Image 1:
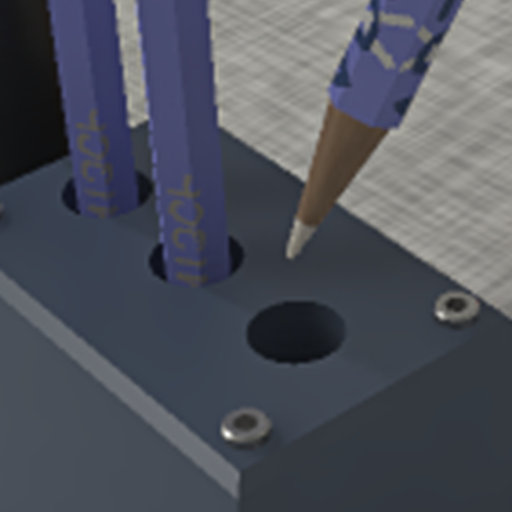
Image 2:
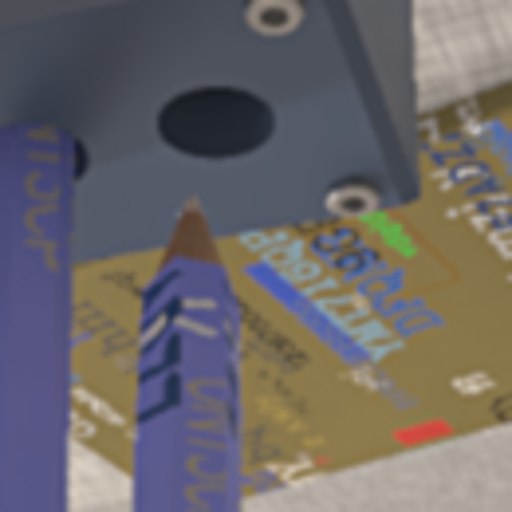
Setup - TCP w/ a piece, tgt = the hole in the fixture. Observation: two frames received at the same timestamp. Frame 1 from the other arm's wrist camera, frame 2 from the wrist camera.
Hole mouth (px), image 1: [296, 331]
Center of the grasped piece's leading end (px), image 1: [289, 256]
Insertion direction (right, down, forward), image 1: [0.05, 0.77, 0.64]
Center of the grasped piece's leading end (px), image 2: [192, 199]
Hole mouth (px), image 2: [216, 123]
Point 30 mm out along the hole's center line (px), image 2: [218, 418]
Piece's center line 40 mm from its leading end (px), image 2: [188, 446]
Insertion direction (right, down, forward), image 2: [0.00, -0.94, 0.34]
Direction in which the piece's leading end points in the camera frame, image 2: [0.01, -0.65, 0.76]
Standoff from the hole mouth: 8.3 mm
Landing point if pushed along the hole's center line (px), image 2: [192, 120]
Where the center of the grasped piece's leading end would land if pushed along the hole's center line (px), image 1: [293, 319]

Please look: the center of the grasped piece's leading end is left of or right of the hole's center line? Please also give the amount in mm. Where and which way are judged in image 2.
Left, 2.2 mm

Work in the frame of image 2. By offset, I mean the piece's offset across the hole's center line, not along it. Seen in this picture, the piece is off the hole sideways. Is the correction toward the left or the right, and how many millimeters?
Toward the right, 2.2 mm

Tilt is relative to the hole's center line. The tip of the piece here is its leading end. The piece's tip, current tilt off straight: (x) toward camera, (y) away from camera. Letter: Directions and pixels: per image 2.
y

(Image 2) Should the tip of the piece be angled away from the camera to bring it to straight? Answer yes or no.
no

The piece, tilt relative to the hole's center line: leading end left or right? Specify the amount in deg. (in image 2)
0 degrees

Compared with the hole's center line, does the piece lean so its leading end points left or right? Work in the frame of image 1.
Left

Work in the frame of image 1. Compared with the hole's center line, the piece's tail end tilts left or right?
Right
